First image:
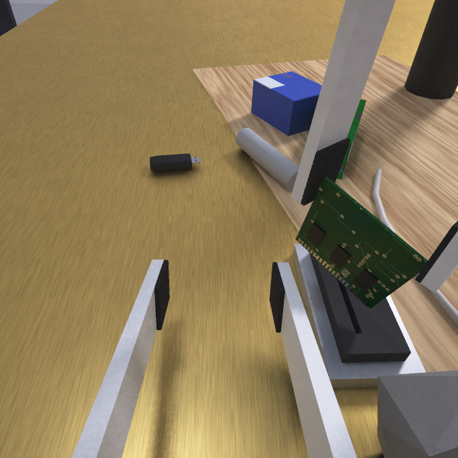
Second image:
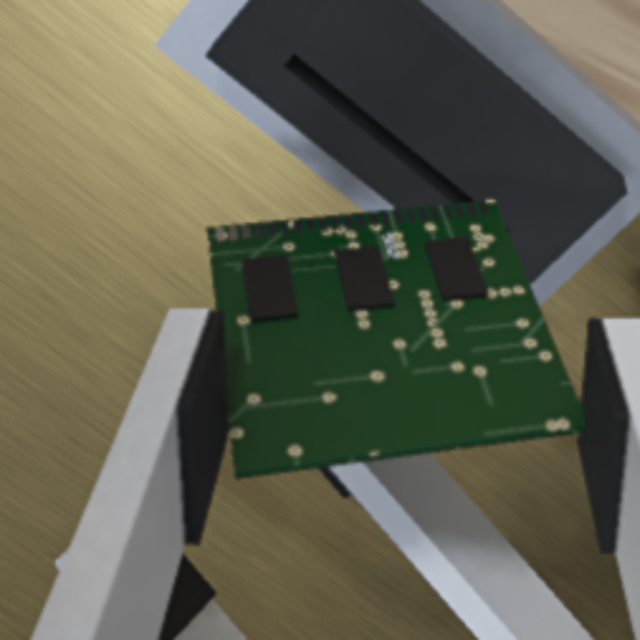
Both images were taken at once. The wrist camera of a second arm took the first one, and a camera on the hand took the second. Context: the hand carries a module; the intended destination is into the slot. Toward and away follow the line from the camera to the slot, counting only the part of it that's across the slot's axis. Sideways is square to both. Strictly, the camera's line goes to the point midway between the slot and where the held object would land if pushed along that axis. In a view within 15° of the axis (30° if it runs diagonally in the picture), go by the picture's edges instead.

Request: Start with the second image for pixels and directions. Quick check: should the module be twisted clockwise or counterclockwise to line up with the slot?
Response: clockwise
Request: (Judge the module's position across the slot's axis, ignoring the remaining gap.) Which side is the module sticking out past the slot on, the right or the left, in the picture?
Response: left
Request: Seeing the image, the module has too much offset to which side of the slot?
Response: The left
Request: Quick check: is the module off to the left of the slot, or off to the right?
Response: It's off to the left.
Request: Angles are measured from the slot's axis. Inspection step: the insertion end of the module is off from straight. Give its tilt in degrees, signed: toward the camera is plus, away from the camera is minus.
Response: 10°
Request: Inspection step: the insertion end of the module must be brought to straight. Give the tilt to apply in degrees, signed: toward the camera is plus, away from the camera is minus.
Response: -10°
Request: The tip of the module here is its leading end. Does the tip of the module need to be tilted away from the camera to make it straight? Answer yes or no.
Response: yes
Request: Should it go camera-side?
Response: Yes.
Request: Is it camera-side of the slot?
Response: No.
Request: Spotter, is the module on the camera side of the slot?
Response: No
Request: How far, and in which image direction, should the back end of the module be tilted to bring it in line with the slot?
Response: 17° to the left
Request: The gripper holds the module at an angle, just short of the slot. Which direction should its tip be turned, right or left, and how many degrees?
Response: Right, 17 degrees
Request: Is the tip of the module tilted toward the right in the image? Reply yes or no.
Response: no
